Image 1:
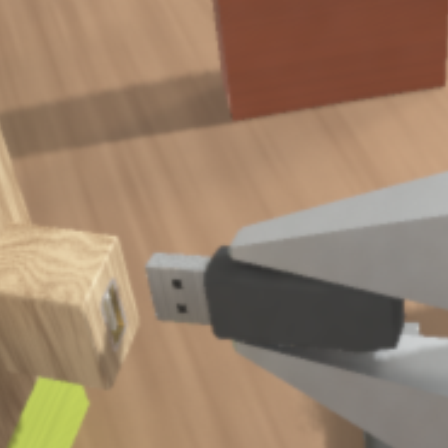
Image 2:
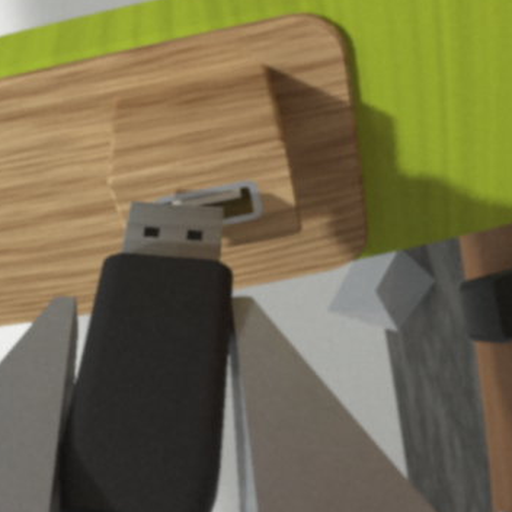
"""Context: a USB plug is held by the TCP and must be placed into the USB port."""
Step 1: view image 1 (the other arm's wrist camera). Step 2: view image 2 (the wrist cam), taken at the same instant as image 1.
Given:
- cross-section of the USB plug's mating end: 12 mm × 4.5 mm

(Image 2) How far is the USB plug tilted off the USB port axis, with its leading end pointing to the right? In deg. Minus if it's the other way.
+6.8

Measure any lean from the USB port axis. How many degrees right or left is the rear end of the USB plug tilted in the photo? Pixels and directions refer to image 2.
6.8° left.

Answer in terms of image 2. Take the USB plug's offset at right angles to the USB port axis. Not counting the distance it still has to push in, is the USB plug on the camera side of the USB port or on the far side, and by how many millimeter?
On the camera side, 4.7 mm.

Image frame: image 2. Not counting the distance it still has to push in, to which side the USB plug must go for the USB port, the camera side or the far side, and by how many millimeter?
To the far side, 4.7 mm.

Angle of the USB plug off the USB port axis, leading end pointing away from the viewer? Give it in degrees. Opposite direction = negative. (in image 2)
-1.4

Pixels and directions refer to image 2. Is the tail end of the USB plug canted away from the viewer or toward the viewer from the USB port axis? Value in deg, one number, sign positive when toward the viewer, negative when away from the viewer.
-1.4

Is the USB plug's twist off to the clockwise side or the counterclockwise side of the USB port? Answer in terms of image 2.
clockwise
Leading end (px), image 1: x=154, y=286
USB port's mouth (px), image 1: x=114, y=315
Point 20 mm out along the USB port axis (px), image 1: x=219, y=333
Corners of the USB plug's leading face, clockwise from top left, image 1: x=153, y=251, x=165, y=306, x=156, y=321, x=143, y=265
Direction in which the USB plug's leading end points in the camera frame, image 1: [-0.96, -0.10, 0.27]
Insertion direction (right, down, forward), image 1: [-0.97, -0.17, 0.17]
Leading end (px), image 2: x=177, y=215
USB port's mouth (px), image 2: x=208, y=208
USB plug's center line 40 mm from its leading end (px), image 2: x=136, y=494
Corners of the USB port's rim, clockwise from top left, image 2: x=160, y=203, x=248, y=185, x=255, y=212, x=168, y=229
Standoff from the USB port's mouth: 6.6 mm
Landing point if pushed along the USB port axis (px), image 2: x=175, y=184
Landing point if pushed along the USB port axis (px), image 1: x=120, y=281

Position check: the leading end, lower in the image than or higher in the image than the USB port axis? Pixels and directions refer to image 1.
Higher

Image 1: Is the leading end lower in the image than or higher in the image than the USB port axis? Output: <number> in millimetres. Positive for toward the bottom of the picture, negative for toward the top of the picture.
-6.3
